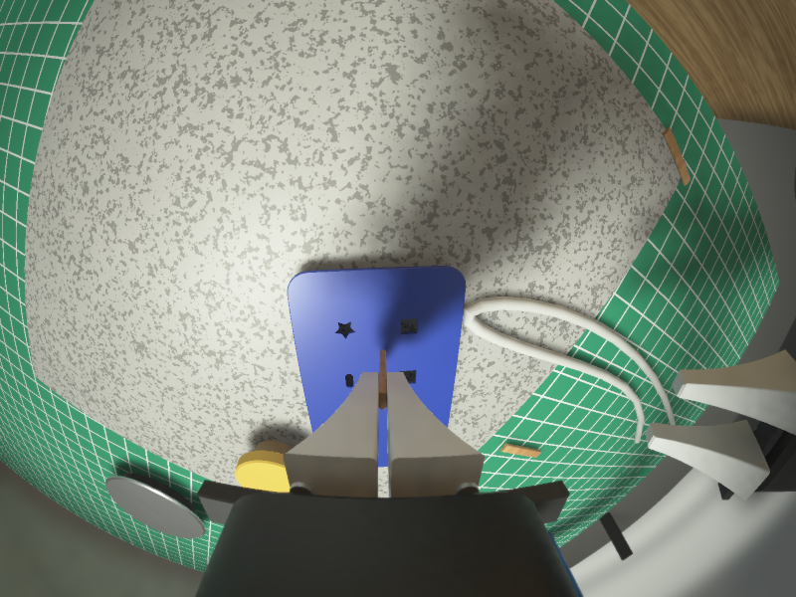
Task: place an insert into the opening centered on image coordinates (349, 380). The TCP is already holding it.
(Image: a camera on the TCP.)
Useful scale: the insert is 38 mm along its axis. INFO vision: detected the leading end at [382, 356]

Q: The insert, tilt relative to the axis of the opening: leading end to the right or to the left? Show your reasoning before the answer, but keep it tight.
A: Leading end at [382, 356]
30 mm back along its center line: [382, 389]
If it were straight, that would be at [389, 400]
The difference has a component of 5.9 px to the left
At about 2.61 px/mm, that's 5.9 / 2.61 = 2.3 mm
Its rear end leans asin(2.3 / 30) = 4° that way, so its leading end points to the right
Answer: Right
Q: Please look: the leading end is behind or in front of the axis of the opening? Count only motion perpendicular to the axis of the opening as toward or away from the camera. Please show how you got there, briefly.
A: Leading end at [382, 356], opening at [349, 380]
Gap along the axis ≈ 0.9 mm
Pushed straight in, it lands at [382, 355]
Its miss has a component of 23.2 px toward the viewer
Scale that way ≈ 1.67 px/mm
Offset = 23.2 / 1.67 = 13.9 mm
Answer: In front
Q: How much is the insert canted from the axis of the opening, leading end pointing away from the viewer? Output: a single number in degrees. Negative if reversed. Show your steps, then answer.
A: If it were straight, the insert would be seen about 35° from end-on
It's seen about 25° from end-on
Its rear end leans 35 - 25 = 10° toward the viewer, so its leading end points away from the viewer
Answer: 10
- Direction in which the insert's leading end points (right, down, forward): [-0.04, -0.25, 0.97]
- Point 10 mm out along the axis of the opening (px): [349, 394]
